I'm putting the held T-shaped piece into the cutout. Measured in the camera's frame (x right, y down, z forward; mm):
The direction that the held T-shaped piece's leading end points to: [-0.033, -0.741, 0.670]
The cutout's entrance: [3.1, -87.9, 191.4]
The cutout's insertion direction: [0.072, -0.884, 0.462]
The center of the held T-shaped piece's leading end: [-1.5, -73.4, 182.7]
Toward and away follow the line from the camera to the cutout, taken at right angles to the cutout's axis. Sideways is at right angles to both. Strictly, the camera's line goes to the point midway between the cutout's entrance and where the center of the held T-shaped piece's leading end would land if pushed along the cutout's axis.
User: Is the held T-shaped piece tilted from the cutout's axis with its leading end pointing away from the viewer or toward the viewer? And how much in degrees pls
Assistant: 15° away
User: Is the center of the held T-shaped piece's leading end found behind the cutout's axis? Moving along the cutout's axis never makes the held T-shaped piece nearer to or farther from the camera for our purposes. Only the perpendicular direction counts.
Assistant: No
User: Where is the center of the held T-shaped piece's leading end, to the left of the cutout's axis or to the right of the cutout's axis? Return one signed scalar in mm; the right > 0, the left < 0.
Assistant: -3.5
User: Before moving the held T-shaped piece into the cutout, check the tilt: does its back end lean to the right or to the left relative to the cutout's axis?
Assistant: Right
